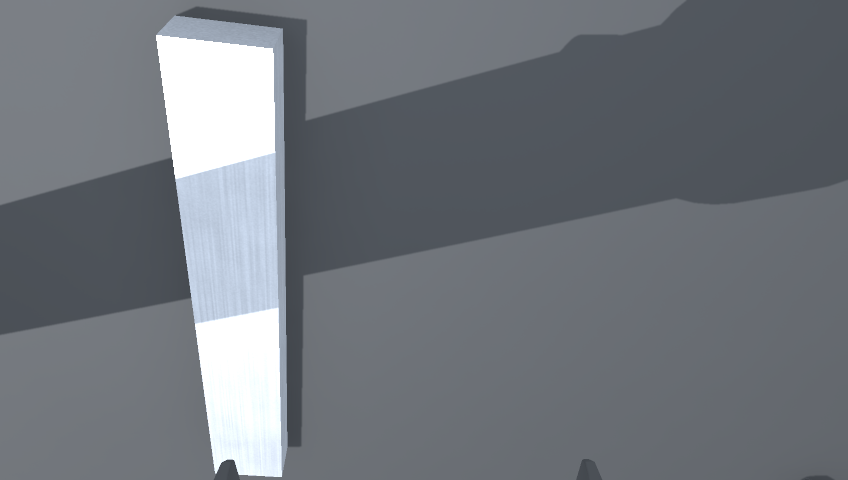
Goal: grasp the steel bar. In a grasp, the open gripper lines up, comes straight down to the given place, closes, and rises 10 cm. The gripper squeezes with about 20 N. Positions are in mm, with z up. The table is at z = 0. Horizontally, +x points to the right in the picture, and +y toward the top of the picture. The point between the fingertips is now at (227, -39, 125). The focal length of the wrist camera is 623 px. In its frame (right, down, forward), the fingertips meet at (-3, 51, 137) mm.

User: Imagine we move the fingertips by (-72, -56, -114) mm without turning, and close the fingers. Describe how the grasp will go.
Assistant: It's held firmly, and lifts cleanly.

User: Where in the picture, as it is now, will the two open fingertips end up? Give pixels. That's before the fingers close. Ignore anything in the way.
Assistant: (150, 304) and (329, 305)

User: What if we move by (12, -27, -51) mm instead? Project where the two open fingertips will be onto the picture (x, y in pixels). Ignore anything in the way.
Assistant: (330, 375) and (570, 375)
